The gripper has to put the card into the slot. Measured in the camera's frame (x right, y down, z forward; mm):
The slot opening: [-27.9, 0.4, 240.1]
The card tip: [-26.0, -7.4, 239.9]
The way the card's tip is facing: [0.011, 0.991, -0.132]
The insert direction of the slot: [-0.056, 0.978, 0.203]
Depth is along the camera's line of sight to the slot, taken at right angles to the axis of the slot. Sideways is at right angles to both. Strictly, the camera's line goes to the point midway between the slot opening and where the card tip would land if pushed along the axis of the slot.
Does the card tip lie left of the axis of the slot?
no

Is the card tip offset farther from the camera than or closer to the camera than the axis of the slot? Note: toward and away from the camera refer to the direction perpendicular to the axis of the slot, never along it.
farther

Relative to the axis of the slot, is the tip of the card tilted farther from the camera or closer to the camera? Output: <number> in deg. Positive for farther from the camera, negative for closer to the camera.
-19.6

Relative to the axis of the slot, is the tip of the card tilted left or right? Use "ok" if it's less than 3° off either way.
ok
